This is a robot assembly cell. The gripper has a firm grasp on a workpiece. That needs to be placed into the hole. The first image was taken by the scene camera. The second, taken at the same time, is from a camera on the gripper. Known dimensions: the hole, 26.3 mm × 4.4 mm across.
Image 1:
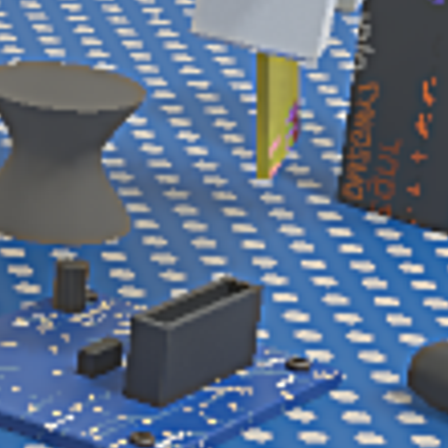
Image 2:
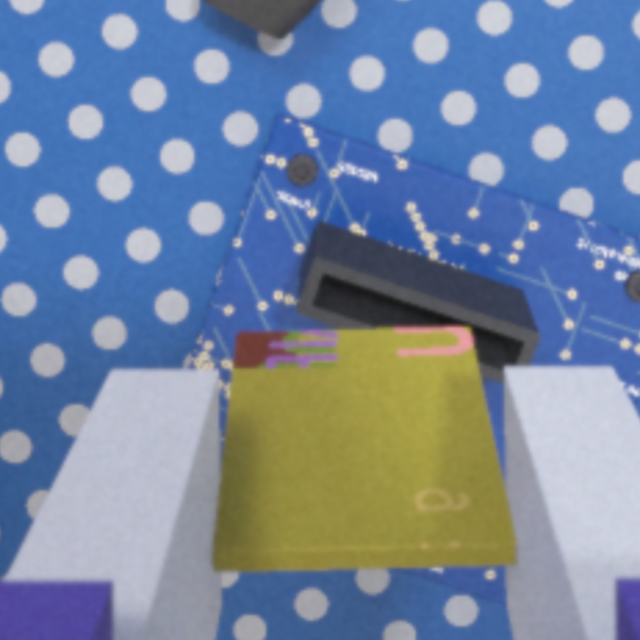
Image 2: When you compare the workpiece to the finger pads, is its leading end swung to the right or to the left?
left

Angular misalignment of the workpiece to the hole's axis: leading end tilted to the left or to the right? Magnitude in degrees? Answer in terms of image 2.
left, 1°

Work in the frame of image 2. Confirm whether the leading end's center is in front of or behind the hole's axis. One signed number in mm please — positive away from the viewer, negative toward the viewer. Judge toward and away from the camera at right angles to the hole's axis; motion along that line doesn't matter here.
-9.3

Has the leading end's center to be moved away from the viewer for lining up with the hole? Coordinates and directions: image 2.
yes

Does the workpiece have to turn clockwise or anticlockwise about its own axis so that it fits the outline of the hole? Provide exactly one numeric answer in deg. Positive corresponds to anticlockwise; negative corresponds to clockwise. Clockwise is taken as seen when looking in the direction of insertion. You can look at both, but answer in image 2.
-20

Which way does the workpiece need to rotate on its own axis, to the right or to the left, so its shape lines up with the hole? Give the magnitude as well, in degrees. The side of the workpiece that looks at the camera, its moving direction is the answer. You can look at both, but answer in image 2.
right, 20°

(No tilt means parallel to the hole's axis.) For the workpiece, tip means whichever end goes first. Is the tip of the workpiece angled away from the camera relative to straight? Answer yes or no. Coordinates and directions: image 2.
no

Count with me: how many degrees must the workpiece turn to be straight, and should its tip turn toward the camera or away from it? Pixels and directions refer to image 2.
7 degrees, away from the camera.

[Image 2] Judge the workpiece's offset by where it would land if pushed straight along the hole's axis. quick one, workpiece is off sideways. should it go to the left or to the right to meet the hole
to the right

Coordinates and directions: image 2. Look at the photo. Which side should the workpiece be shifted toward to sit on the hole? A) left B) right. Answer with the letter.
B

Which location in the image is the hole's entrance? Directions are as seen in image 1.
[198, 301]

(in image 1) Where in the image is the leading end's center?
[278, 158]

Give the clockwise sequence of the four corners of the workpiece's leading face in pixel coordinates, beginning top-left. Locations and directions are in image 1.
[286, 136], [298, 137], [270, 180], [257, 179]

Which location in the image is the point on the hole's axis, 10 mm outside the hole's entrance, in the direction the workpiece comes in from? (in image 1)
[205, 243]

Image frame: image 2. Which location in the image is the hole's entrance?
[418, 323]

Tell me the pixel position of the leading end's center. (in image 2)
[353, 337]

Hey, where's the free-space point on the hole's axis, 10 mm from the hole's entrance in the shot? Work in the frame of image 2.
[423, 359]

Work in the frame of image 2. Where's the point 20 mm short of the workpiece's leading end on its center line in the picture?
[360, 461]

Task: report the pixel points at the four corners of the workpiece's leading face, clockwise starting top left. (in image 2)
[236, 330], [469, 326], [469, 344], [237, 349]

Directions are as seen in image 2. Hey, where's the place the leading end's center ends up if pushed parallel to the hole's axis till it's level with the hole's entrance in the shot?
[351, 255]

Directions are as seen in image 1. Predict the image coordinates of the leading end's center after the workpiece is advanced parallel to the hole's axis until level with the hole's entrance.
[260, 295]
